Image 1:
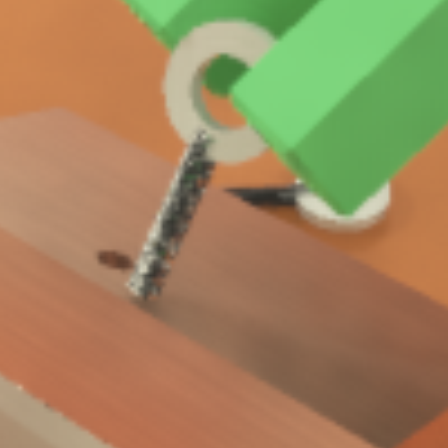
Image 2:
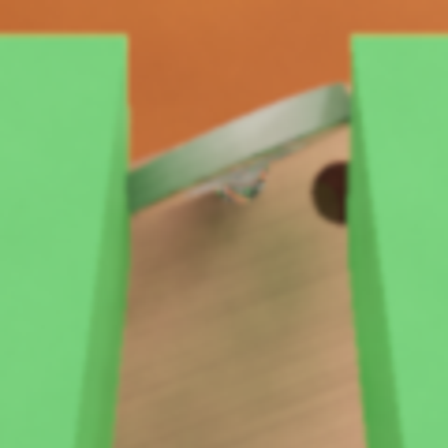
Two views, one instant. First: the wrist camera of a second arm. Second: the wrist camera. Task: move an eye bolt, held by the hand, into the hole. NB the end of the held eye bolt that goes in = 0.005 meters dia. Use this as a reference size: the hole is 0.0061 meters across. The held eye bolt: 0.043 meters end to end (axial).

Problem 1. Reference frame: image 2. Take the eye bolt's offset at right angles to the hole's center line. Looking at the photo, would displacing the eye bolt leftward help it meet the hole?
No
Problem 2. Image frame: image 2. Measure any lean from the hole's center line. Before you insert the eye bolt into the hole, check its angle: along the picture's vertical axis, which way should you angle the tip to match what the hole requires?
Down
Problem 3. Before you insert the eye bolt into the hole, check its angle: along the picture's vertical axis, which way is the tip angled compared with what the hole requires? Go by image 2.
Up
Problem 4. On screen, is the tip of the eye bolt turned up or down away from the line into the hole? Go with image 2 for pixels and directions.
up
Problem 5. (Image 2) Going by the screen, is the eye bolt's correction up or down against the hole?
The correction is down on the screen.
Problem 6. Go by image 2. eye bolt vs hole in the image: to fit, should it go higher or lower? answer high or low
low
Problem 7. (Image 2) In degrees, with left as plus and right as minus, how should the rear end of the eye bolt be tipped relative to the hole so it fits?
-7°
